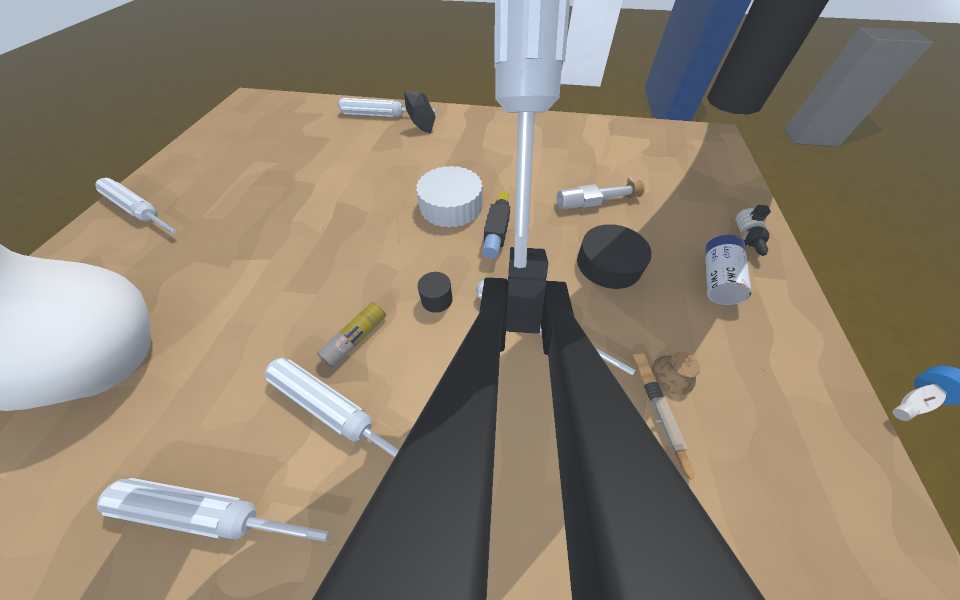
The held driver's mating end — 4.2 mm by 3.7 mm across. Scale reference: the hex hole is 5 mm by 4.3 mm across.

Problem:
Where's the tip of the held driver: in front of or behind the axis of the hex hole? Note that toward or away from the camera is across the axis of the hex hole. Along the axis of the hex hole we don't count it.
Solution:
in front
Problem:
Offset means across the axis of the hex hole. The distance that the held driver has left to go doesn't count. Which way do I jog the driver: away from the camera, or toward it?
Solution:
away
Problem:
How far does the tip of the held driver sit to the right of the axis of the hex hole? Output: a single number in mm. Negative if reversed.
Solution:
-2.3
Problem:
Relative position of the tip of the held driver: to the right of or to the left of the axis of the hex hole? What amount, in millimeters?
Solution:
2.3 mm left
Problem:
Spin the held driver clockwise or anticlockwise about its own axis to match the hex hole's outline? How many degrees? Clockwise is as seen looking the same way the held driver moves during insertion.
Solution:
Can't tell exactly from this view: somewhere between 26 degrees clockwise and 8 degrees anticlockwise. A closer look or another angle would help.
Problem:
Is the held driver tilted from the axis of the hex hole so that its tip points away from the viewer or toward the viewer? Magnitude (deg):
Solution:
0 degrees
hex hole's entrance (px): [528, 253]
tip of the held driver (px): [520, 266]
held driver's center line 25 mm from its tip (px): [523, 181]
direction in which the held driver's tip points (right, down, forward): [0.01, 0.89, 0.45]
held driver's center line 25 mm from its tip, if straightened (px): [527, 181]
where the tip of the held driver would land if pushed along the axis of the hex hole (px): [519, 269]
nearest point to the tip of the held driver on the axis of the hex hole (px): [528, 251]
